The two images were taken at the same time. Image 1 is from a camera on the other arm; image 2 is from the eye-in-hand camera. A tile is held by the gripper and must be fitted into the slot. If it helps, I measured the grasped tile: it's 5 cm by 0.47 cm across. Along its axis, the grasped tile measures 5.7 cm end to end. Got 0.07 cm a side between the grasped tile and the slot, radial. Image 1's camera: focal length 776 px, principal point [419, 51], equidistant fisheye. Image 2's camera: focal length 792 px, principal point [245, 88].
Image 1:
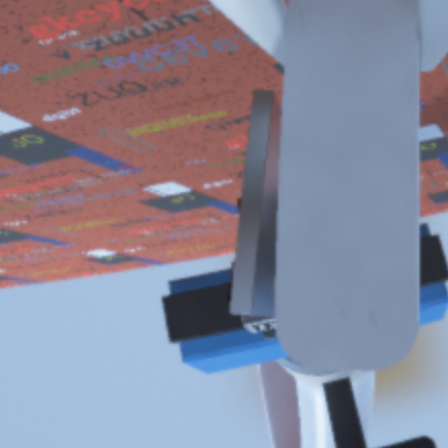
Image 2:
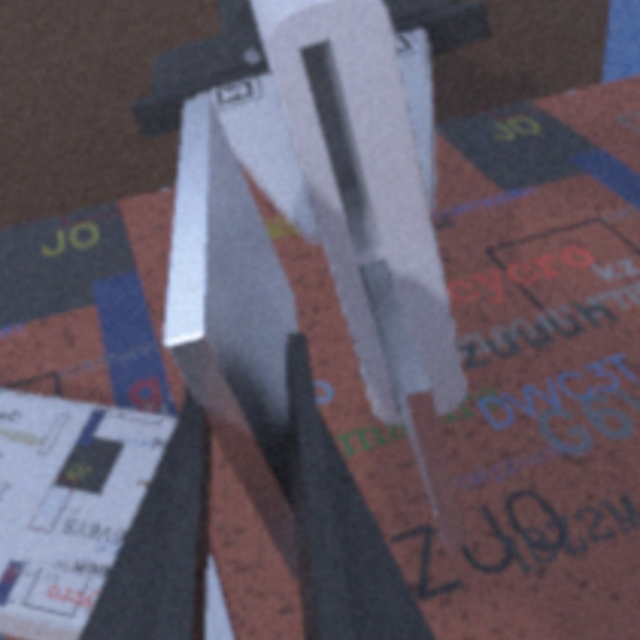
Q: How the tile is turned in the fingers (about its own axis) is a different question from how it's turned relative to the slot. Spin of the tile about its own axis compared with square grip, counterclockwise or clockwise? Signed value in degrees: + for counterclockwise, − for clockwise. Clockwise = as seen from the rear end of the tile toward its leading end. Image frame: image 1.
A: 18
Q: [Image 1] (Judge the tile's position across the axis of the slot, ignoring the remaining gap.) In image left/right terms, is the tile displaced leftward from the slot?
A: Yes
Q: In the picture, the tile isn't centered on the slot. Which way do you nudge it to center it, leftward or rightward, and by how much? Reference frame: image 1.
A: Rightward, 22 mm
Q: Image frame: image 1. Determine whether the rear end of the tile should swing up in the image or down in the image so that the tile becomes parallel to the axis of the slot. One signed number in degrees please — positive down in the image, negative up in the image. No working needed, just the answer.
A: -1
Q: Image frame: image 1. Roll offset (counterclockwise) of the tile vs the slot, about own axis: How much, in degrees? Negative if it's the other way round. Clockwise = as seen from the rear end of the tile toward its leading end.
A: 3
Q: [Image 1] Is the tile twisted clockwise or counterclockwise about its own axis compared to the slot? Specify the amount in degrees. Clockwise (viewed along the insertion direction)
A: Counterclockwise, 3 degrees
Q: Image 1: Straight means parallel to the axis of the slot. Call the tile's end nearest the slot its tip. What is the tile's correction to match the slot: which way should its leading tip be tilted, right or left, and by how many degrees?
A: Left, 4 degrees
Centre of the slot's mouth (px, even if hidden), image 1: [347, 195]
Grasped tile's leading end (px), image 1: [251, 199]
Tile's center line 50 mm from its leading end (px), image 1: [276, 227]
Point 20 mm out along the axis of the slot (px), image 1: [355, 208]
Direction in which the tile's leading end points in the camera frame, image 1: [0.07, -0.34, -0.94]
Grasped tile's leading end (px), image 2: [243, 205]
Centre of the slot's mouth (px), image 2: [343, 155]
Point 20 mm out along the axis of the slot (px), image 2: [367, 216]
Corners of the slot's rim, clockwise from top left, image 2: [298, 48], [330, 38], [382, 246], [355, 254]
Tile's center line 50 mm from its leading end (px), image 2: [251, 426]
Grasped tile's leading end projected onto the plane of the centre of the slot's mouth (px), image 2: [239, 184]
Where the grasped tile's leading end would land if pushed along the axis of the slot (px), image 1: [244, 194]
